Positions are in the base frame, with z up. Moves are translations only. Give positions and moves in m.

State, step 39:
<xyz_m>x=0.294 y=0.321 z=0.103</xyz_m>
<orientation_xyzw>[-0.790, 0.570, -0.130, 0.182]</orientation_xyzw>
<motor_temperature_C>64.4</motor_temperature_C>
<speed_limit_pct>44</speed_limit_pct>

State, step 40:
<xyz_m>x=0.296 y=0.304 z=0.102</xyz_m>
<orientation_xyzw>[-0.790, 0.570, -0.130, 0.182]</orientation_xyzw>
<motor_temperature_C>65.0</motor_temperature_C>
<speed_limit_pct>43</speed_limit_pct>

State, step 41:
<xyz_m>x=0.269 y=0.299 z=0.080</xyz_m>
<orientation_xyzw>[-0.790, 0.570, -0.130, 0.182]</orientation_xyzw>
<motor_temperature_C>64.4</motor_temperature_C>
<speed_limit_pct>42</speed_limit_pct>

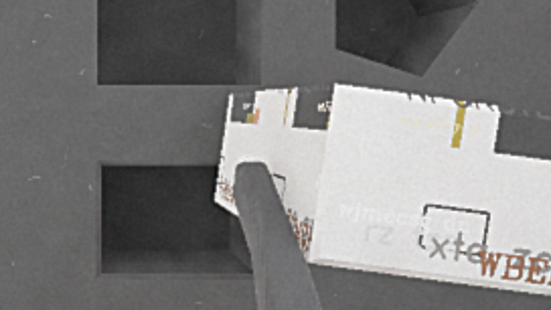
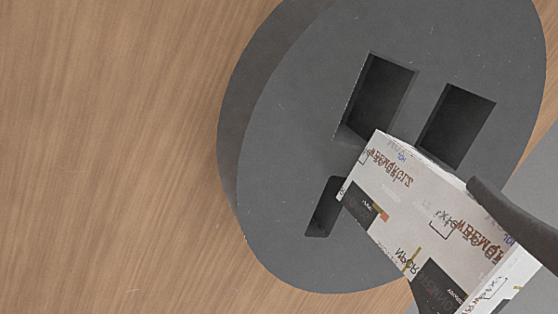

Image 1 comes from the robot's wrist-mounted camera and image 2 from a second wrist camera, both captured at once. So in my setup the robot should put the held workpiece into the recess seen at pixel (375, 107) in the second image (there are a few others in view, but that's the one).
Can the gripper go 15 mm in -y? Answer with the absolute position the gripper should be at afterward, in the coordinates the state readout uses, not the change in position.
x=0.269 y=0.284 z=0.080
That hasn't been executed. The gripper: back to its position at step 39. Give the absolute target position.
x=0.294 y=0.321 z=0.103
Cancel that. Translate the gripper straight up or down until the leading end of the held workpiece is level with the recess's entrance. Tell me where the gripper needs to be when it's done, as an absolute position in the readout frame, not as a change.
x=0.269 y=0.299 z=0.080
